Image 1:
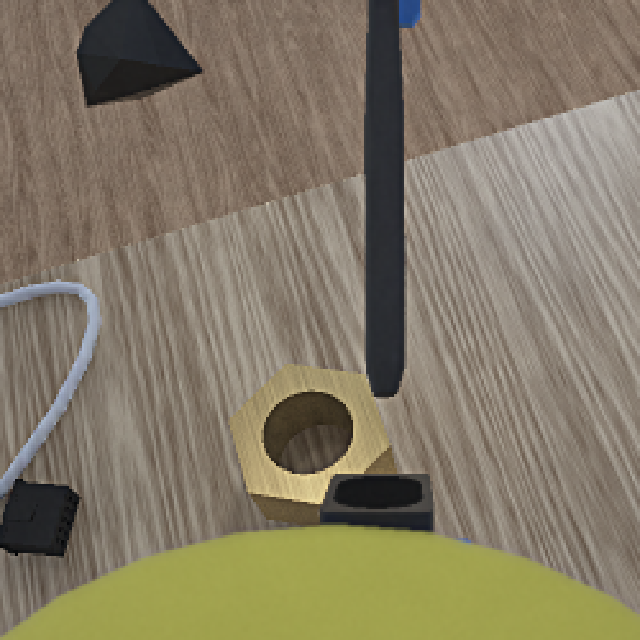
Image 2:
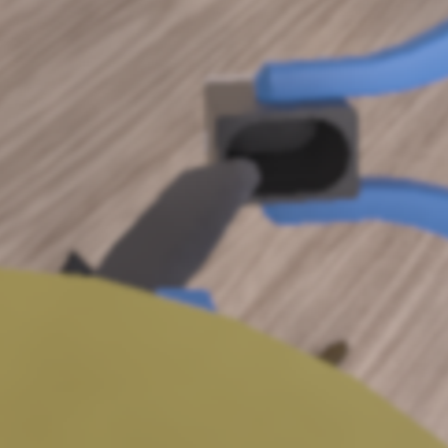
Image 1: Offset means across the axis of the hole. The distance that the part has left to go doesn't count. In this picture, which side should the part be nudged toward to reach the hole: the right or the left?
It should be nudged toward the left.

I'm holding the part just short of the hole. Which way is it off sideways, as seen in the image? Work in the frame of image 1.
Right.

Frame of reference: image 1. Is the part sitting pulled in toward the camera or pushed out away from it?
Pushed out away from the camera, 10.9 mm.

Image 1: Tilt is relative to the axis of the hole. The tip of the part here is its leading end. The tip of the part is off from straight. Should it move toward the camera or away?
away

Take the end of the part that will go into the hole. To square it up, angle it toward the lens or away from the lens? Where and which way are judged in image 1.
Away from the lens
